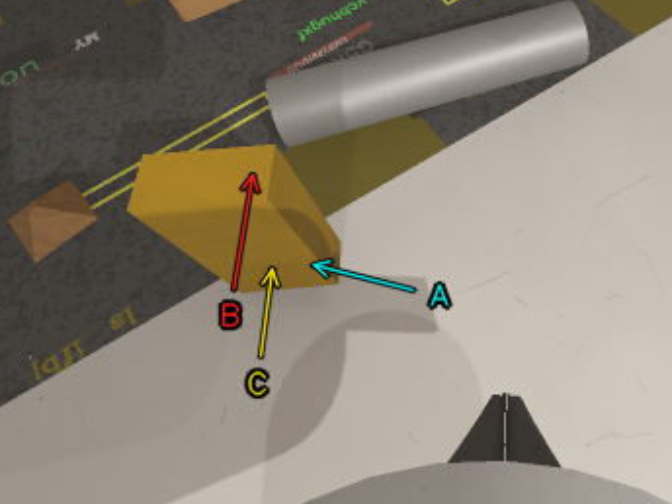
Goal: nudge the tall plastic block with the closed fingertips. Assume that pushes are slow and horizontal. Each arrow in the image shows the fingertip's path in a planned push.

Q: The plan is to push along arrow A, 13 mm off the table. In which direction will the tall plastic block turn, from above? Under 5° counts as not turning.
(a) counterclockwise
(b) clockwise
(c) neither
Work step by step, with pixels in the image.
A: The push goes from [413, 290] to [313, 265].
In the image, it goes mostly left.
The center of mass is at [255, 229]. Projected to the push's height, it's at [283, 257].
The push's line passes through the center of mass.
Pushing left, through the center of mass, slides it with almost no turn.
Answer: c
